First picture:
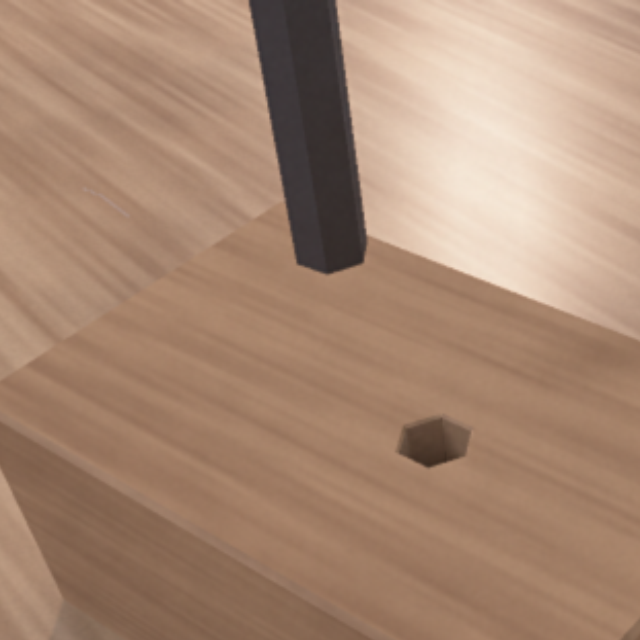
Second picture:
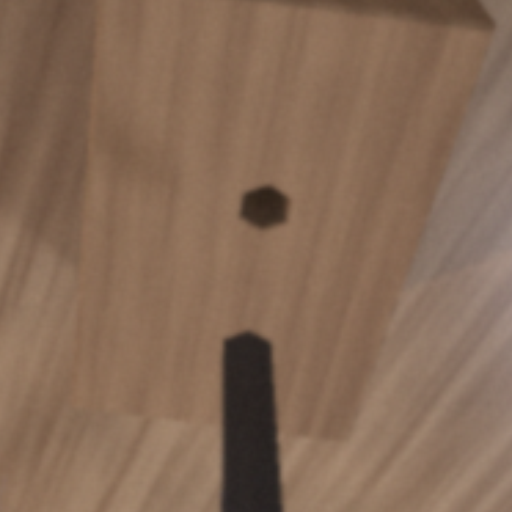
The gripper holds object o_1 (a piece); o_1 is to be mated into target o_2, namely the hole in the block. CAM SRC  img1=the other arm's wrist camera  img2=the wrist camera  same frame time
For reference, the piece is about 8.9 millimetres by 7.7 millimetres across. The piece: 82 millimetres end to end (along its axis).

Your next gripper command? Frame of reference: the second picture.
Swing the piece's rear end 2° further from the camera, pivoting on its tip. Turn it 6° clockwise, as seen from its rear end. Move the piece 4.0 mm to the right and 13.3 mm nearer to the camera. Then push it straight in.
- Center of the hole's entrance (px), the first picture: (435, 440)
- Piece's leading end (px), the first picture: (332, 252)
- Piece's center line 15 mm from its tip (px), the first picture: (313, 128)
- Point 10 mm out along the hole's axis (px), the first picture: (426, 373)
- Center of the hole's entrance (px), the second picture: (265, 208)
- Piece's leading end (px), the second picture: (246, 351)
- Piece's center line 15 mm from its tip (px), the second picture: (248, 423)
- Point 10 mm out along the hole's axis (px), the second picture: (267, 243)
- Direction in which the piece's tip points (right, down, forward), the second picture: [0.06, -0.51, 0.86]
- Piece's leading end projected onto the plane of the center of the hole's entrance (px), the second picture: (244, 268)
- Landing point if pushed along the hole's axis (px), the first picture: (358, 395)

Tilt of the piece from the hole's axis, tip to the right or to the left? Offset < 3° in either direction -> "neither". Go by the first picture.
neither
